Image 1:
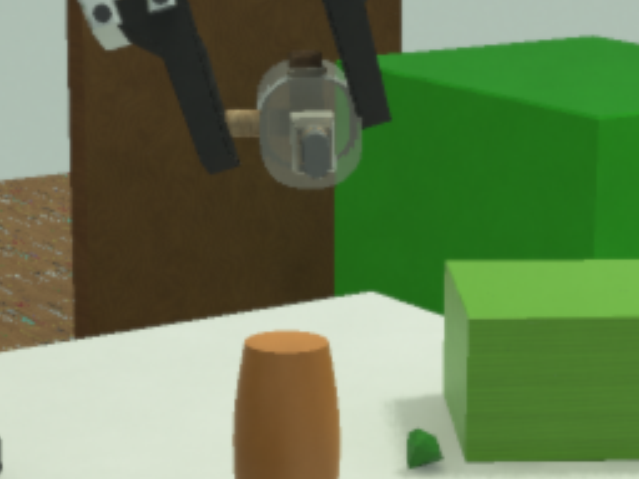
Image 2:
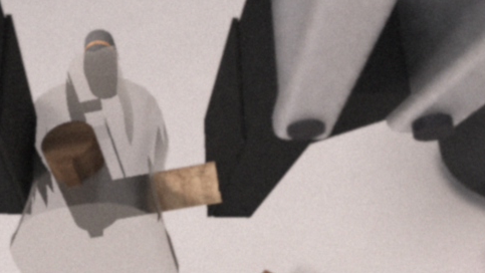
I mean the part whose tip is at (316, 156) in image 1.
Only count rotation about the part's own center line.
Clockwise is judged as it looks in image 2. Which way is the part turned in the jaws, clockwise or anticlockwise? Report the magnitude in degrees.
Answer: 15° anticlockwise

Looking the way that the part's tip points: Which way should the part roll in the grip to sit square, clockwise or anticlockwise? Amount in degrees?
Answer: 15° clockwise
